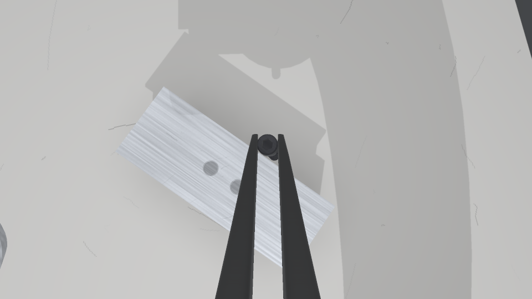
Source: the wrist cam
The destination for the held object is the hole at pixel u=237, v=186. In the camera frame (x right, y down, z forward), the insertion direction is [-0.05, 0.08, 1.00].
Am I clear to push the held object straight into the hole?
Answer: No. Tilt the held object's back end 8° right and 3° down in the image, pivoting on its tip. Move the held object 20 mm left and 17 mm down in the image. Then slide it straight in.
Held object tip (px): (274, 155)
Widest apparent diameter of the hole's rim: 14 px
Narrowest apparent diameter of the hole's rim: 13 px
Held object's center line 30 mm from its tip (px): (269, 147)
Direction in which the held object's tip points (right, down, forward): [0.10, 0.13, 0.99]
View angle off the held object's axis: 8°
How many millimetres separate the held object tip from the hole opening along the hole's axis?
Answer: Can't tell exactly when looking along the axis: about 0 to 15 mm. A look from the side would help.
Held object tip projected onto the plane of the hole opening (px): (273, 156)
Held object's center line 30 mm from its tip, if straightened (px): (278, 150)
